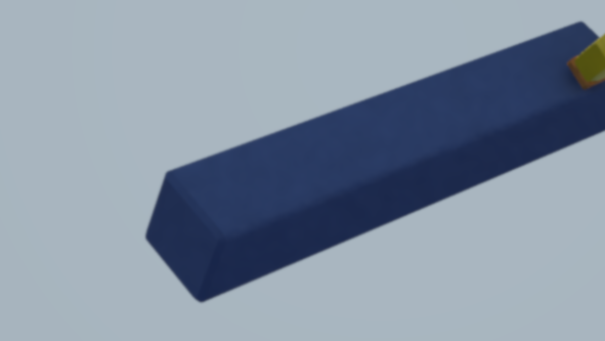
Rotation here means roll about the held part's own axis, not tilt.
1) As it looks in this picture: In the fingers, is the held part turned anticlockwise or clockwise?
anticlockwise

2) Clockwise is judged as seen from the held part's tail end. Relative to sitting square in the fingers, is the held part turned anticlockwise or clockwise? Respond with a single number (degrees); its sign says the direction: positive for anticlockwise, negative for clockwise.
-19.5
